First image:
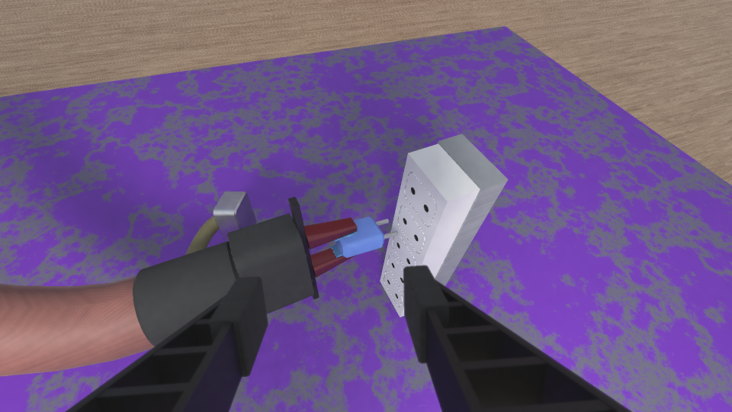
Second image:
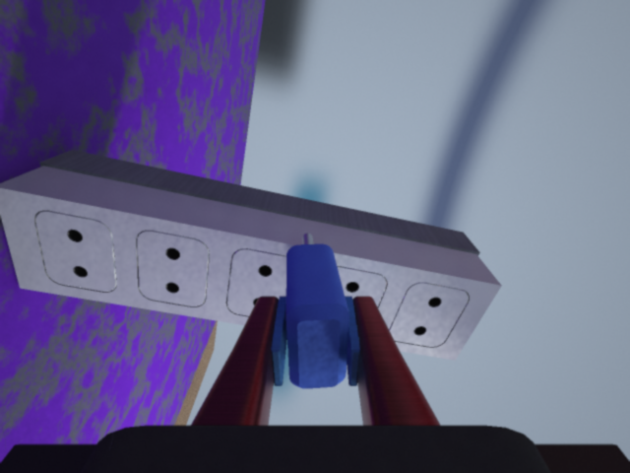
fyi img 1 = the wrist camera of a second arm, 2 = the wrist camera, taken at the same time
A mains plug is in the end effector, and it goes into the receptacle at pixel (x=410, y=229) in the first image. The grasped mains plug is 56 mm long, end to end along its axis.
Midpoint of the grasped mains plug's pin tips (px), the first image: (392, 226)
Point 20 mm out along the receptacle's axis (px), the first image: (390, 237)
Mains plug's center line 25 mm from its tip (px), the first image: (369, 233)
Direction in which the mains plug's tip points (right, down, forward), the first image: [0.92, -0.23, 0.32]
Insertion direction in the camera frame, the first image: [0.90, -0.31, 0.30]
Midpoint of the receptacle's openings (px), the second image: (347, 302)
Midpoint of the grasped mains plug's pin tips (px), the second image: (307, 256)
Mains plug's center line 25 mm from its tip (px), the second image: (311, 290)
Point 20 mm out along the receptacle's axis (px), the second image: (350, 333)
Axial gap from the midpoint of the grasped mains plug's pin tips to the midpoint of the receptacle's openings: 1.9 mm
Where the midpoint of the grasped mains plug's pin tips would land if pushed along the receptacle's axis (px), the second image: (307, 254)
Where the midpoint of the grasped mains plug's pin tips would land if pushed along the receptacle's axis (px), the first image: (394, 226)

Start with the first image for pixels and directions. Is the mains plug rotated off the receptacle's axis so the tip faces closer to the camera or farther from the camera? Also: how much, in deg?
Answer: 2° farther

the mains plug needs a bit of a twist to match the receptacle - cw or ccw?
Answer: cw

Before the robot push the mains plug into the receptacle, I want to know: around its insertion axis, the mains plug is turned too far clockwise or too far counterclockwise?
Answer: Too far counterclockwise

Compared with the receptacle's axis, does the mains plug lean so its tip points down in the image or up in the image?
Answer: Down

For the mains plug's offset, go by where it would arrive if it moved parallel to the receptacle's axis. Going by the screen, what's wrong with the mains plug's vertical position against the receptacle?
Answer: It's high

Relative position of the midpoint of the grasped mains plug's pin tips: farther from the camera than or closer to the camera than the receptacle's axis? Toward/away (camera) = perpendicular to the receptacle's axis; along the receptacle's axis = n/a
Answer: Farther

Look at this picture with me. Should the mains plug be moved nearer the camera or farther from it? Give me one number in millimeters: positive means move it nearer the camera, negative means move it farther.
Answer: +31.7 mm

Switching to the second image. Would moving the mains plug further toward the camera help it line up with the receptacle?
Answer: No

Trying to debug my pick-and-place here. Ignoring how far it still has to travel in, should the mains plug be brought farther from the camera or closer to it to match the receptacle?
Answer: Farther
